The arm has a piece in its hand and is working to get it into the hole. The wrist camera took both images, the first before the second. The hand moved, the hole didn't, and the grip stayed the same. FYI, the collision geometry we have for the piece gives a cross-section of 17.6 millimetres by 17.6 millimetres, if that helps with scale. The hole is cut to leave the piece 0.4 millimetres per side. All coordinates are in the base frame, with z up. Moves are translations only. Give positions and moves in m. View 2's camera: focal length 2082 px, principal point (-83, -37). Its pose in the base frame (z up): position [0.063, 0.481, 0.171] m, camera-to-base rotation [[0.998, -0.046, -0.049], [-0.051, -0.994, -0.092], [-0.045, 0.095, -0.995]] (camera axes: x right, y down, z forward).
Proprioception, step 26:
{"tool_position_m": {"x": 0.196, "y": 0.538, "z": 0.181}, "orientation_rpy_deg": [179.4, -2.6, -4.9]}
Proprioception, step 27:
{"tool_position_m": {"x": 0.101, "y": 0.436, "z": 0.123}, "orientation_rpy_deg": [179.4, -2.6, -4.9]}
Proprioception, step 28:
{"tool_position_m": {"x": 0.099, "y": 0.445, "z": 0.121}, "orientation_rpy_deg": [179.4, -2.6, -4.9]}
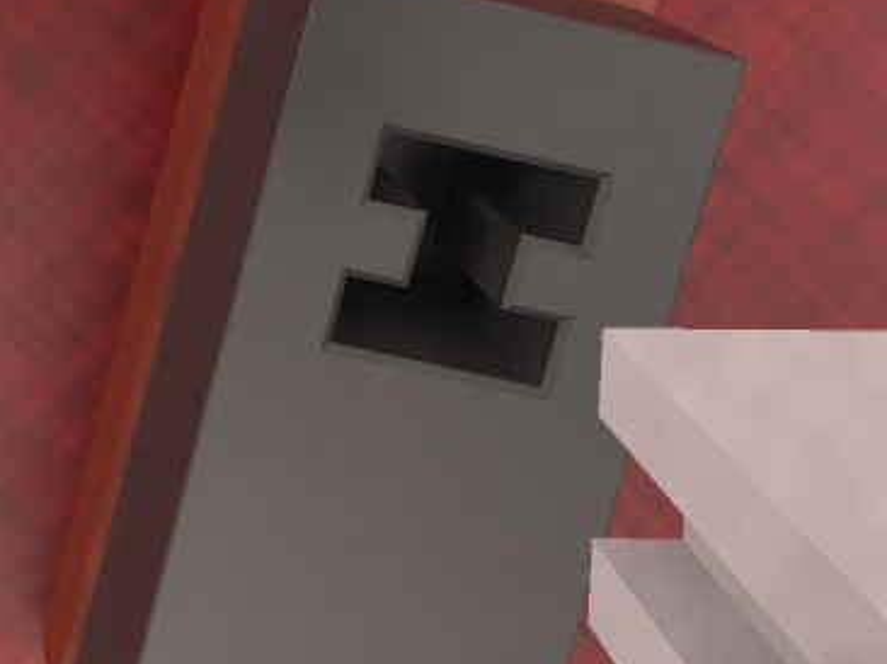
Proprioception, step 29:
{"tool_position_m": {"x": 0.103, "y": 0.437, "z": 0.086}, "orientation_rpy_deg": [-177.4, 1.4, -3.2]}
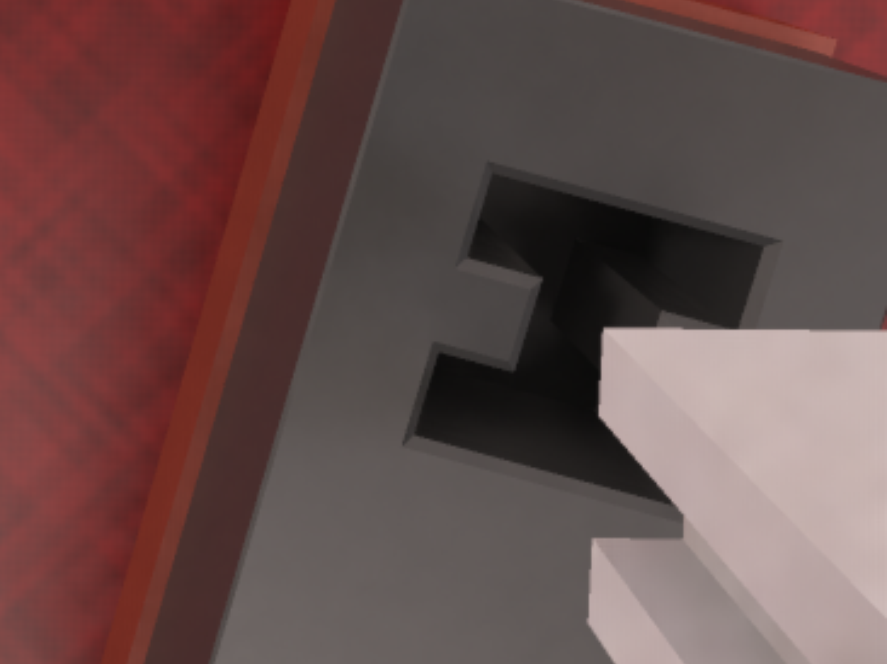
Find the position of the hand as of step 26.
{"x": 0.196, "y": 0.538, "z": 0.181}
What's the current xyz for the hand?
{"x": 0.103, "y": 0.437, "z": 0.086}
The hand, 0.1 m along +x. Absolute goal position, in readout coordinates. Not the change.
{"x": 0.203, "y": 0.437, "z": 0.086}
